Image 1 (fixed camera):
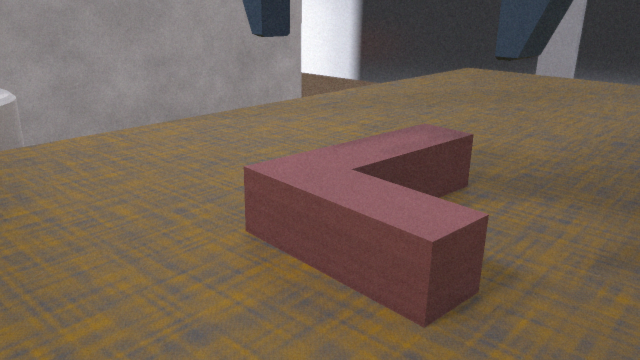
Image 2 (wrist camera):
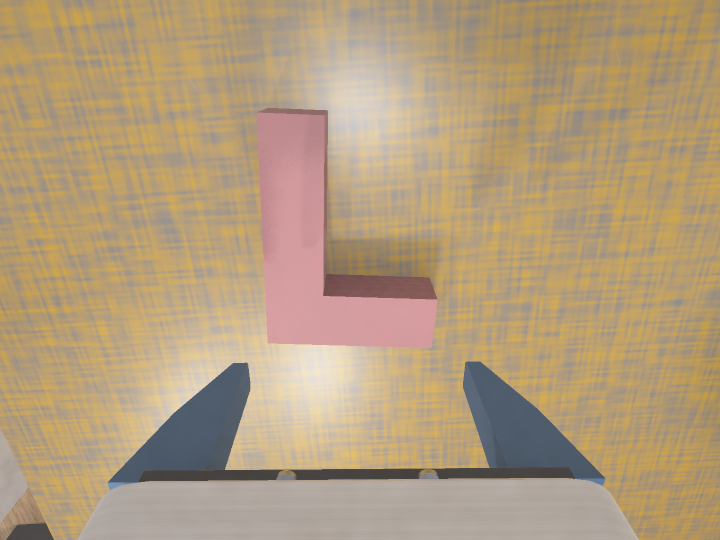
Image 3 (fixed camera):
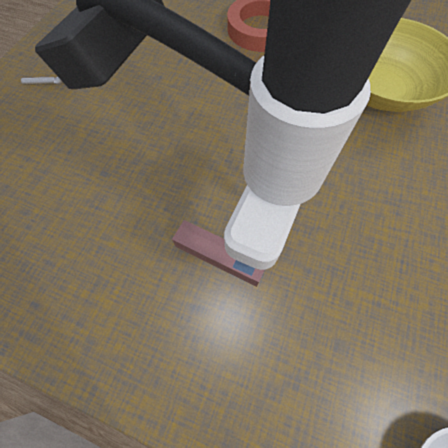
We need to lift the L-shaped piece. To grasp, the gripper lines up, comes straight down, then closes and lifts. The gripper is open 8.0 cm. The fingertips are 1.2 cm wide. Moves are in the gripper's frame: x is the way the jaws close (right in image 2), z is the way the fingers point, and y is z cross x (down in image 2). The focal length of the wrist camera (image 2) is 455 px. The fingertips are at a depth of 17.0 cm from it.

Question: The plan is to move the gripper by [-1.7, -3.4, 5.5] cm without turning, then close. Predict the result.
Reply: It's held firmly, and lifts cleanly.
